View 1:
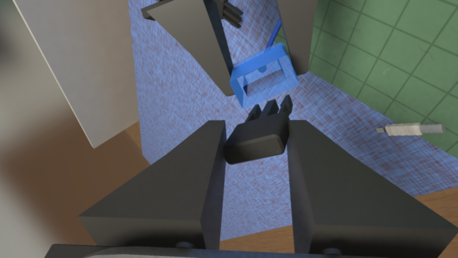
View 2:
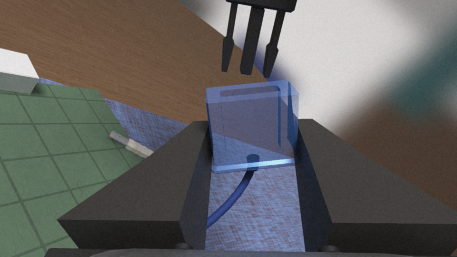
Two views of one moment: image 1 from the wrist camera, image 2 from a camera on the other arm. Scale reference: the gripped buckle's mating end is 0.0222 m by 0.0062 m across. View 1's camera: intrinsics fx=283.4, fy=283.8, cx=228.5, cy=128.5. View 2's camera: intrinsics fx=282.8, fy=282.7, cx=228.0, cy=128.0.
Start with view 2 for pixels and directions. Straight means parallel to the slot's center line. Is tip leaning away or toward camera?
away
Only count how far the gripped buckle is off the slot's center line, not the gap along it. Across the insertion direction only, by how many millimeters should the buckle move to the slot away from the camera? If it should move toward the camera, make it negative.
-11.7 mm
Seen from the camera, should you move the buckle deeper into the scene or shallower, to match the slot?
Shallower
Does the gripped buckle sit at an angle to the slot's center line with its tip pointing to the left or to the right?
left
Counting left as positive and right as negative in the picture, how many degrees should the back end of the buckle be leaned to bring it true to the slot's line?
14°
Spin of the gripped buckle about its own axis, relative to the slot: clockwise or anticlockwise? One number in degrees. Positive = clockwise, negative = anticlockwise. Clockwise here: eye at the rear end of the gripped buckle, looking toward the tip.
2
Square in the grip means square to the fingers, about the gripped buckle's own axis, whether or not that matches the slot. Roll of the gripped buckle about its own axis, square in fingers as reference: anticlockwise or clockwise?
anticlockwise
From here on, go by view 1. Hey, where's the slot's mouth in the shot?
[264, 83]
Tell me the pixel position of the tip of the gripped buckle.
[273, 104]
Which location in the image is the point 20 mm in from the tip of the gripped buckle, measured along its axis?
[266, 120]
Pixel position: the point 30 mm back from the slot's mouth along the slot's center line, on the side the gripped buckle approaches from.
[267, 104]
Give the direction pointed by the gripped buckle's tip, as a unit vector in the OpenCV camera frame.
[0.32, -0.45, 0.83]
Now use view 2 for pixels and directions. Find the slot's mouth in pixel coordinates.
[249, 90]
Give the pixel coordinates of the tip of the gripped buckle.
[245, 72]
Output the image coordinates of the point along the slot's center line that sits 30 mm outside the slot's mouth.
[245, 7]
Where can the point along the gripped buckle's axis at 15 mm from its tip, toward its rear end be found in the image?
[252, 36]
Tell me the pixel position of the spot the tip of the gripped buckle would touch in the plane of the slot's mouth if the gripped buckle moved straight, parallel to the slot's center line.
[245, 81]
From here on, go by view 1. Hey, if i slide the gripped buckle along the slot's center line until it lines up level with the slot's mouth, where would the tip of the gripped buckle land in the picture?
[273, 101]
